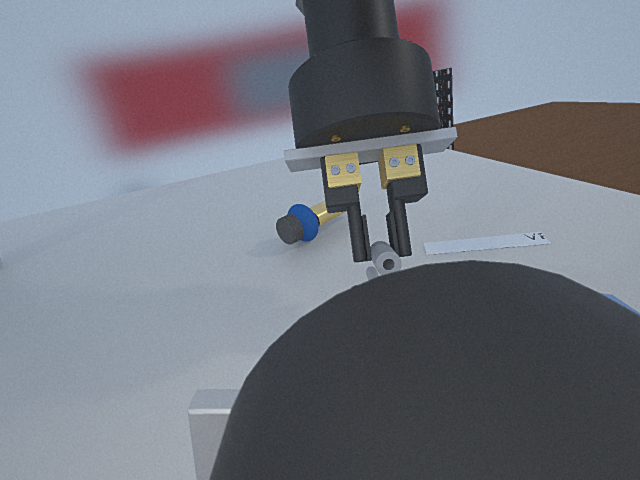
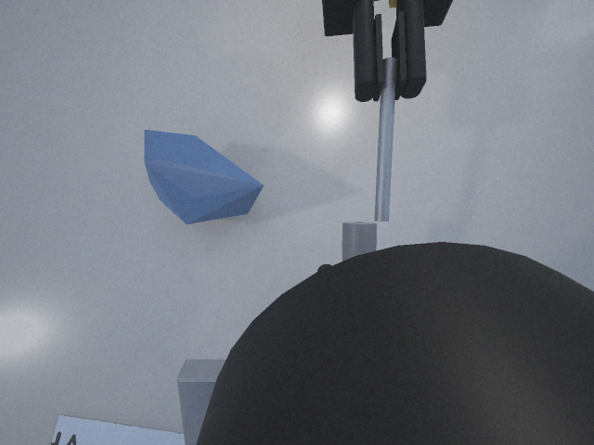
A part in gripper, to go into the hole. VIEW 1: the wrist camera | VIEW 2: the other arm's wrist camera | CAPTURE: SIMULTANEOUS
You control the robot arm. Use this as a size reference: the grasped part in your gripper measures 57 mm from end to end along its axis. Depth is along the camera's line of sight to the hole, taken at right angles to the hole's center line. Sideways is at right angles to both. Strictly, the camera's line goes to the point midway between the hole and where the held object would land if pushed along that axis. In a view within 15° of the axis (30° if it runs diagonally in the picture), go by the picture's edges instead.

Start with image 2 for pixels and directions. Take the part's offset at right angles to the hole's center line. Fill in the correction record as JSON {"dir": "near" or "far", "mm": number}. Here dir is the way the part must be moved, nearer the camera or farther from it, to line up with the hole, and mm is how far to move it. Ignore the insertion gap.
{"dir": "near", "mm": 4.1}
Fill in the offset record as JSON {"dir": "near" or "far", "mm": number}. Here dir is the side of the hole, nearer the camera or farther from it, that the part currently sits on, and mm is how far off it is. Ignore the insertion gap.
{"dir": "far", "mm": 4.1}
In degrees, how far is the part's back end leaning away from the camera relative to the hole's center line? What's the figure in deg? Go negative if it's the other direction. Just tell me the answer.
-1
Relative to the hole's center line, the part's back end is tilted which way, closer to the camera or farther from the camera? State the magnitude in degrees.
closer, 1°
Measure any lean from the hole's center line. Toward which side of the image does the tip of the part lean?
Left
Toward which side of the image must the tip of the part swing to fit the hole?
Right
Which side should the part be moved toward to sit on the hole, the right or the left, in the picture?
left
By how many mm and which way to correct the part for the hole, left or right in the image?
7.9 mm left
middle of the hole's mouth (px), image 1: (388,264)
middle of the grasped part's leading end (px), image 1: (371,271)
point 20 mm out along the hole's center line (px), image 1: (396,276)
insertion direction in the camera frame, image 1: [0.02, -0.18, 0.98]
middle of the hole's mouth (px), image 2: (359,222)
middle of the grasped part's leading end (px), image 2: (381,221)
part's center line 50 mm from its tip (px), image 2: (388,81)
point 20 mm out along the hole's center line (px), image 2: (359,166)
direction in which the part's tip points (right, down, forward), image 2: [-0.03, 1.00, 0.06]
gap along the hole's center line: 0.4 mm
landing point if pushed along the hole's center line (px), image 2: (381,222)
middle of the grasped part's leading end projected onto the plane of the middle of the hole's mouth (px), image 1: (371,271)
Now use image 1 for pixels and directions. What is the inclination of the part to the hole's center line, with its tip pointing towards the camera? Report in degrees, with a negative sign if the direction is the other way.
-2
